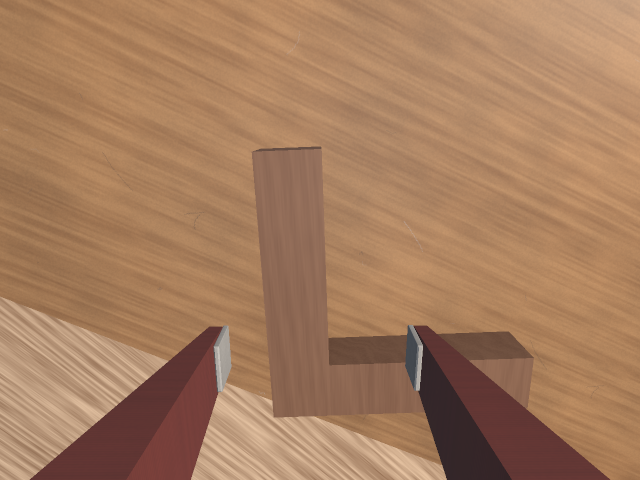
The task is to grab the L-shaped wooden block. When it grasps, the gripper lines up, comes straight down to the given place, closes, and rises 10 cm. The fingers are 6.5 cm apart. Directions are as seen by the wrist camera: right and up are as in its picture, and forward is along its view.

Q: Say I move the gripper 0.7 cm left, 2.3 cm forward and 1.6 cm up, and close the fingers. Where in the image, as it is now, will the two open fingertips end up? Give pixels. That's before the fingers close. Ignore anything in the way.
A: [226, 294] and [377, 293]

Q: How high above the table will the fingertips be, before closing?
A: 1.5 cm

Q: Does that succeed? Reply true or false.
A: true

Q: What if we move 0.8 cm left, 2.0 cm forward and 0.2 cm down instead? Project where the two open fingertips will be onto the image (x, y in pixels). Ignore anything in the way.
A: [222, 338] and [377, 337]

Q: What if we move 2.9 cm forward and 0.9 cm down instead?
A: [245, 348] and [391, 347]

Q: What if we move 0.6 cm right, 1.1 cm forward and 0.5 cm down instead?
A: [252, 350] and [416, 350]
